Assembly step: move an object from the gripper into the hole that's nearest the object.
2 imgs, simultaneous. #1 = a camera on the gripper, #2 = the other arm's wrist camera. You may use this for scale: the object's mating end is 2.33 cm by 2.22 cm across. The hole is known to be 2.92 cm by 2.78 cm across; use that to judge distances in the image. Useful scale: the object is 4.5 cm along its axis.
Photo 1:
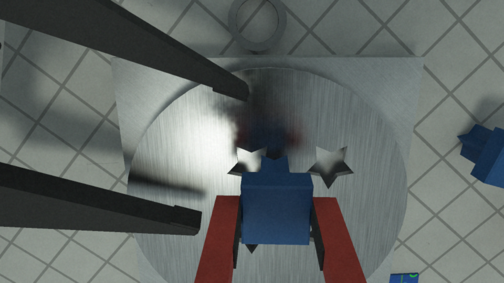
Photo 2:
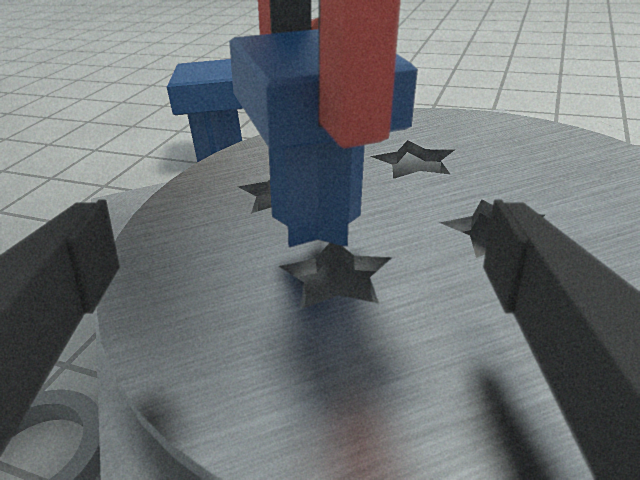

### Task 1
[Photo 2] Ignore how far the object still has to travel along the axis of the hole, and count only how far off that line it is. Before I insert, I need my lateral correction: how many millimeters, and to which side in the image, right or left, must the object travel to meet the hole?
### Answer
4 mm, right
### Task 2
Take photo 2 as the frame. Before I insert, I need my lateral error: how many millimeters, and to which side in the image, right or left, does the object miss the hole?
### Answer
4 mm, left
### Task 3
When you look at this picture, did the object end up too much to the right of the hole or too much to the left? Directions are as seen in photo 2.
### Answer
left
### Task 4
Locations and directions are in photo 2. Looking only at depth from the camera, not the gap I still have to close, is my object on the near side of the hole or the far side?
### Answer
It's on the far side.
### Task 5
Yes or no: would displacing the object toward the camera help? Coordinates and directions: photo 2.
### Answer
Yes
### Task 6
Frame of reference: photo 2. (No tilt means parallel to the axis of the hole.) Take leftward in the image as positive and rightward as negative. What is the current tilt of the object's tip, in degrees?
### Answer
4°
